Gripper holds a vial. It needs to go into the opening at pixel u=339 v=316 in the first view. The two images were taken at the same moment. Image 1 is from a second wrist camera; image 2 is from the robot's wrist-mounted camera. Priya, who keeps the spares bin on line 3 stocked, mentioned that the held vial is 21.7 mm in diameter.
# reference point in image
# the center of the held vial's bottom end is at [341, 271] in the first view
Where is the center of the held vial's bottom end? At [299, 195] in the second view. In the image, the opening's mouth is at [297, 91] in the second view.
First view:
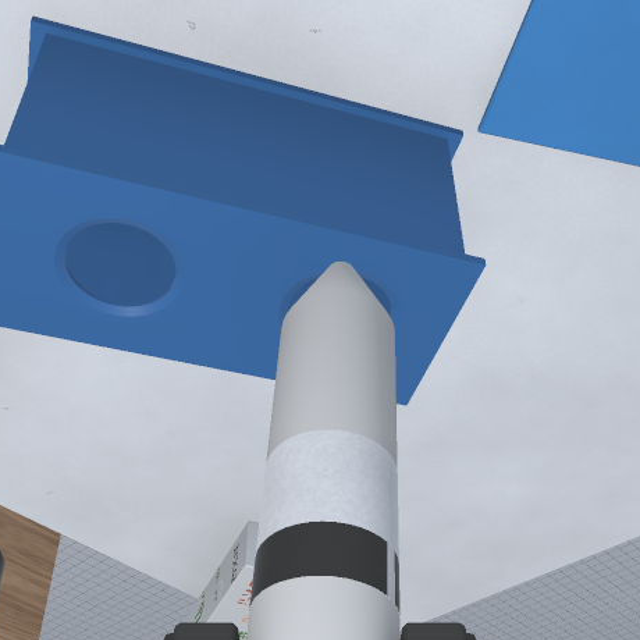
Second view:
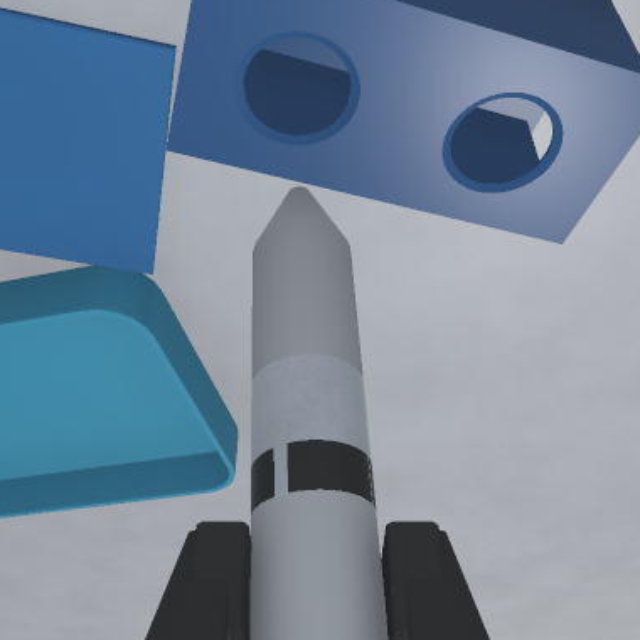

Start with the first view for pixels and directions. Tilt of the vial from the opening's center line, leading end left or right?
right
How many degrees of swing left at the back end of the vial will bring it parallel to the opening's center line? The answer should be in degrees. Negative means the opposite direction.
-2
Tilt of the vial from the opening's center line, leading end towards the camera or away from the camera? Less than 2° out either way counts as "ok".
away
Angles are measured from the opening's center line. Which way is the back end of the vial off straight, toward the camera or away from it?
Toward the camera, by 4°.
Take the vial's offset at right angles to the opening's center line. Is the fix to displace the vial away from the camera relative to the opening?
Yes
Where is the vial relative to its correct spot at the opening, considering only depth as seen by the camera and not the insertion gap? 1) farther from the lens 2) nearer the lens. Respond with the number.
2
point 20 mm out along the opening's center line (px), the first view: [340, 381]
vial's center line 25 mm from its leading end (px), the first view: [337, 354]
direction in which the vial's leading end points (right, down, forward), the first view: [0.05, -0.72, 0.69]
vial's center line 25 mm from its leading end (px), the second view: [302, 274]
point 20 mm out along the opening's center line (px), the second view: [295, 145]
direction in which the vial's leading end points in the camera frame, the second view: [-0.05, -0.81, 0.59]
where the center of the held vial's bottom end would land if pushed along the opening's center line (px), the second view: [299, 171]
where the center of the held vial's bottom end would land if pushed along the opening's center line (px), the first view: [340, 243]
